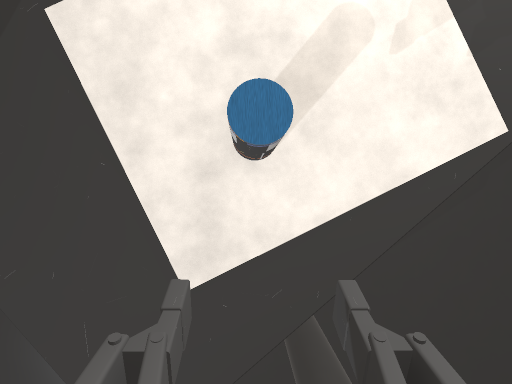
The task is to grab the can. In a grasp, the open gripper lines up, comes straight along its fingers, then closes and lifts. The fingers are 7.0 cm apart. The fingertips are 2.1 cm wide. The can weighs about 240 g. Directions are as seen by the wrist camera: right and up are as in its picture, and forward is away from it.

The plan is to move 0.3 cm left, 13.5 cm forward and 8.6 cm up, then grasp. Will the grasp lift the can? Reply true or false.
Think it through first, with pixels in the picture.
Open fingertips: (217, 153) and (295, 154)
Their height above the table: 10.1 cm
Way in: clear.
The fingers overlap it by 1.7 cm from their tips.
They only catch its edge, so the first finger pushes it aside.
Answer: false

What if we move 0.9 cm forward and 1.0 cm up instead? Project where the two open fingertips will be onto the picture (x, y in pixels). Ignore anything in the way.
(194, 273) and (330, 274)

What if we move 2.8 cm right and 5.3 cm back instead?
(245, 352) and (456, 351)
